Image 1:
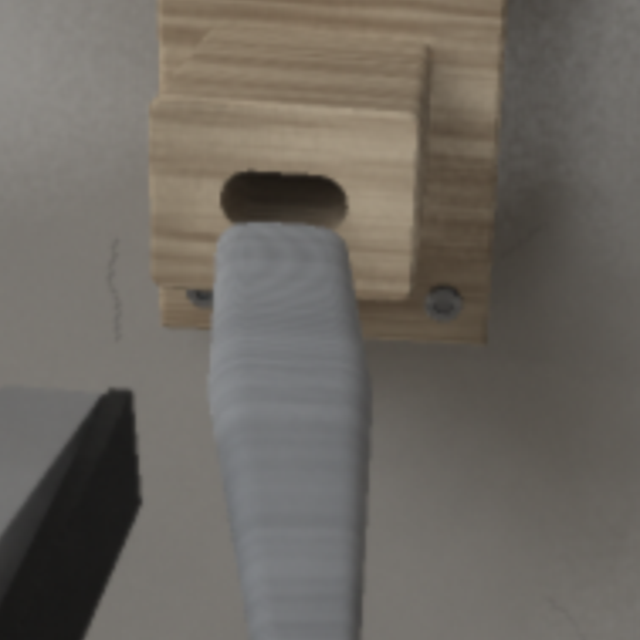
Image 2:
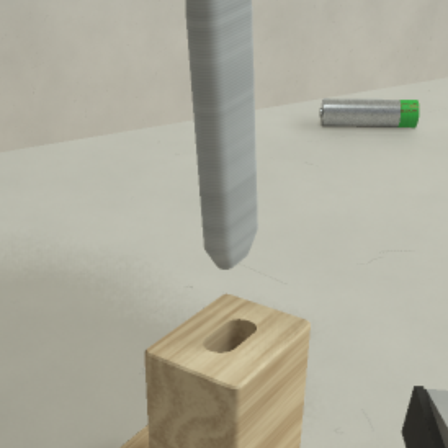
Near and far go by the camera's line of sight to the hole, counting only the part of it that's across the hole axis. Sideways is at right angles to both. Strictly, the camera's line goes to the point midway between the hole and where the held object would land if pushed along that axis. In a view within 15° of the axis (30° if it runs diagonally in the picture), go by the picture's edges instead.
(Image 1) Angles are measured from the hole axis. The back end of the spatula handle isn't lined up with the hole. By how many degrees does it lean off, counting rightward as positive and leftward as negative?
+7°
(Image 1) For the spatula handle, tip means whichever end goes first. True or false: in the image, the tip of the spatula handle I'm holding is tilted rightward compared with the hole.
False
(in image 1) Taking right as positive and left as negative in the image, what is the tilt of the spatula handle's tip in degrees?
-7°
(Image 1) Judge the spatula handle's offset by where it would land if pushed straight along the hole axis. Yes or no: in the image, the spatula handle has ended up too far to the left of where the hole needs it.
No
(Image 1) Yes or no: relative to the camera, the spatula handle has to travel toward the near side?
No
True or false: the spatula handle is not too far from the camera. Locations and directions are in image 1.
True
